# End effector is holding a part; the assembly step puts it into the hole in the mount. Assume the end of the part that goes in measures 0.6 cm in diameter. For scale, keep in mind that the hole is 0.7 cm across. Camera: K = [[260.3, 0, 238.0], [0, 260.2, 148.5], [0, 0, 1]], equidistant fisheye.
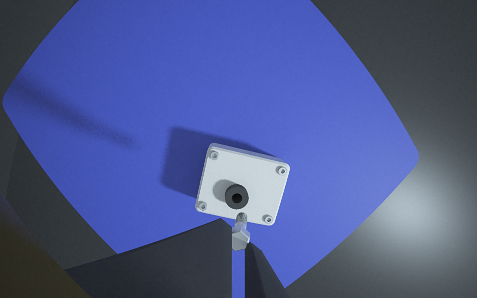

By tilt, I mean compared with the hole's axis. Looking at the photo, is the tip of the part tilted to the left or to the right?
To the right.
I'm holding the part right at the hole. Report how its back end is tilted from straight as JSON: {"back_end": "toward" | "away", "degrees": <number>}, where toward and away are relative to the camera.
{"back_end": "toward", "degrees": 4}
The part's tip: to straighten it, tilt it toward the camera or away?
Toward, by 4°.
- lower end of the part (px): x=242, y=217
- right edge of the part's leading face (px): x=247, y=216
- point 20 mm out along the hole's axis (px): x=239, y=208
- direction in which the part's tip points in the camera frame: [0.07, -0.08, 0.99]
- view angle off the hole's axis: 18 degrees
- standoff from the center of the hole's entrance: 31.8 mm
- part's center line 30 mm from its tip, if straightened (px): x=247, y=242
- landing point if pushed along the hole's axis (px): x=238, y=198
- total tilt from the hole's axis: 8 degrees
